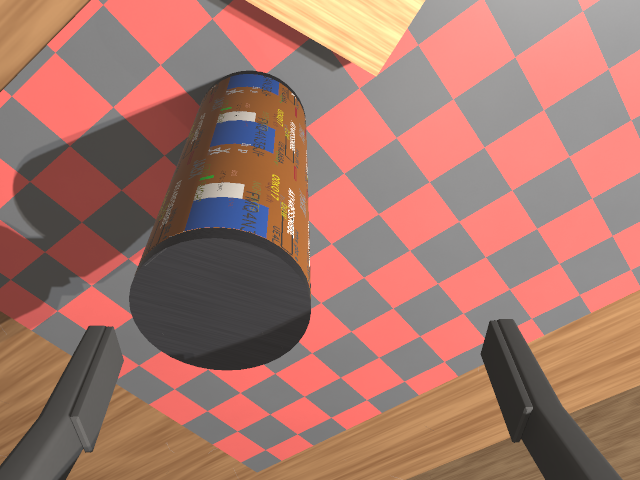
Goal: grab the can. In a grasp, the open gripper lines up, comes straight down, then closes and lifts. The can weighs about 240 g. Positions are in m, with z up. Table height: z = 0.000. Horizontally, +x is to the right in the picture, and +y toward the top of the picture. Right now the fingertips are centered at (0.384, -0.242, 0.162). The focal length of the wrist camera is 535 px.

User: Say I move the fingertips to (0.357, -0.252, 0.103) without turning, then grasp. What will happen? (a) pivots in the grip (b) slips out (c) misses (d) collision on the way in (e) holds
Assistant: e
